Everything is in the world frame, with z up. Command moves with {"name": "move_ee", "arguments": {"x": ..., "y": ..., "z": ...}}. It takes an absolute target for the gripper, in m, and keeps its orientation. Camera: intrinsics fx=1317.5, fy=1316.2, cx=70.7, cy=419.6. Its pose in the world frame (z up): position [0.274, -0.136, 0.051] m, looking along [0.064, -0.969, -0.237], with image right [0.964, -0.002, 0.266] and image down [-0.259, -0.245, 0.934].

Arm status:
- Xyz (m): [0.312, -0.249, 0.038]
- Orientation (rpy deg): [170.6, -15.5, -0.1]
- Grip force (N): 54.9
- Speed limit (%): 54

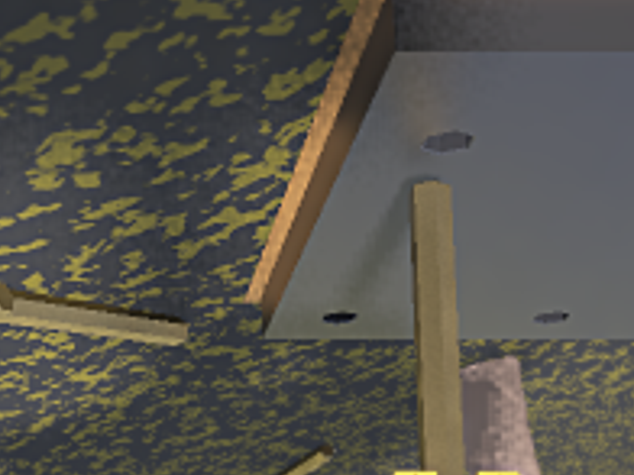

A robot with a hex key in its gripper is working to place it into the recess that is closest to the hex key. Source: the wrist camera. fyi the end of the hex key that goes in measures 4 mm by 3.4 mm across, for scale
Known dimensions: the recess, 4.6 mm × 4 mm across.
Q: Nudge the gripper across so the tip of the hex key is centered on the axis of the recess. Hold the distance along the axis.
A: {"name": "move_ee", "arguments": {"x": 0.312, "y": -0.244, "z": 0.038}}
